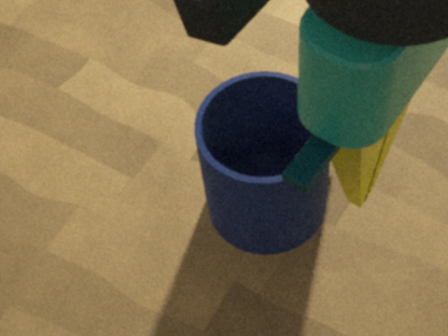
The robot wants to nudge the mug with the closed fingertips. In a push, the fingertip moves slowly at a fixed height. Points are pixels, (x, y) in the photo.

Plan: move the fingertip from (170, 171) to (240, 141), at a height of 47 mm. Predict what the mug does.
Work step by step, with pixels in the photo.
In the photo, it goes mostly right.
The center of mass is at (273, 164). Projected to the push's height, it's at (272, 151).
The push's line passes above the center of mass.
Pushing right, above the center of mass, turns it clockwise.
Answer: It slides, and turns clockwise by about 30° (seen from above).
